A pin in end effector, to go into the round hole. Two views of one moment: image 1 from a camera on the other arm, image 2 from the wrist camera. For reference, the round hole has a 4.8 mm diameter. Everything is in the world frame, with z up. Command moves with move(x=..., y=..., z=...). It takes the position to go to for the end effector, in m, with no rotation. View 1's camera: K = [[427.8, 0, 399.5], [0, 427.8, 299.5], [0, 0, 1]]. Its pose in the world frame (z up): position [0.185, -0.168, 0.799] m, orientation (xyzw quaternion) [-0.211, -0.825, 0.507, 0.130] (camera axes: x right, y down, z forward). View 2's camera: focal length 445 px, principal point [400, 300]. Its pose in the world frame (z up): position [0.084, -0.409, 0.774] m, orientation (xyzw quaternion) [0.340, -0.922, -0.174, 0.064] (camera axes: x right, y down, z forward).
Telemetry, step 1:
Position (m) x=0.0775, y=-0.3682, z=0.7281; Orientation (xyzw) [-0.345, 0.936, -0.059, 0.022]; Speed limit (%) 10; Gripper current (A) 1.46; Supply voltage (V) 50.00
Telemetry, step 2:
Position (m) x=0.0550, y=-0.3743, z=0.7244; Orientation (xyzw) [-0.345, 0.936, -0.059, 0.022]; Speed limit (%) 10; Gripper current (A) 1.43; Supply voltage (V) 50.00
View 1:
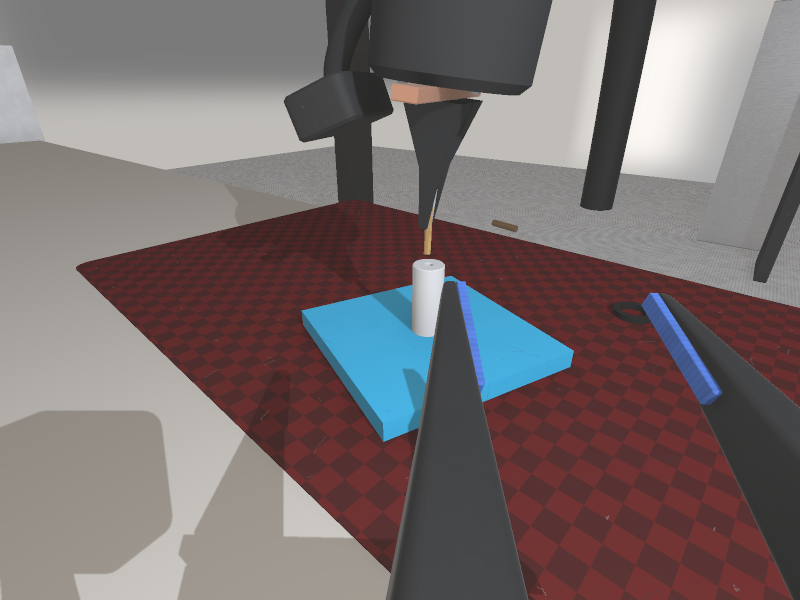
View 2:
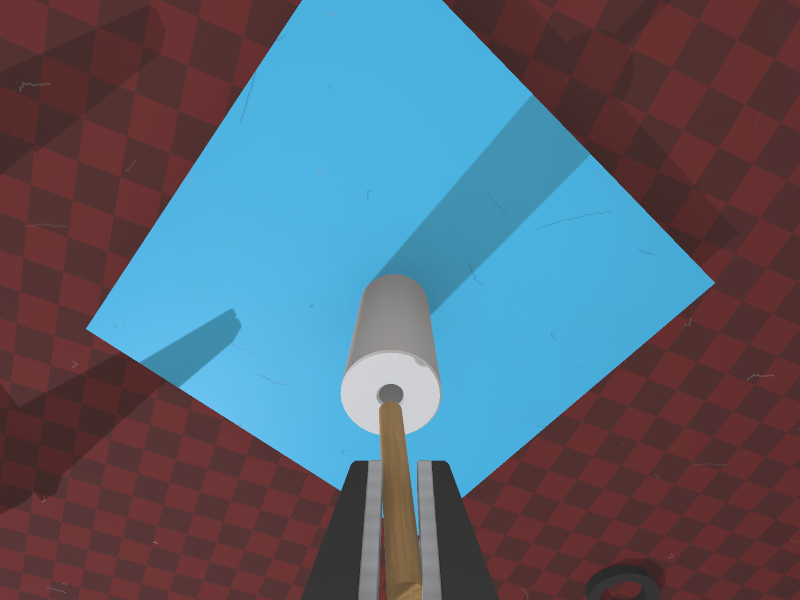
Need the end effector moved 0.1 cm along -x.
move(x=0.0540, y=-0.3743, z=0.7244)
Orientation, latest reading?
[-0.345, 0.936, -0.059, 0.022]
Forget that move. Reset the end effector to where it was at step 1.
move(x=0.0775, y=-0.3682, z=0.7281)
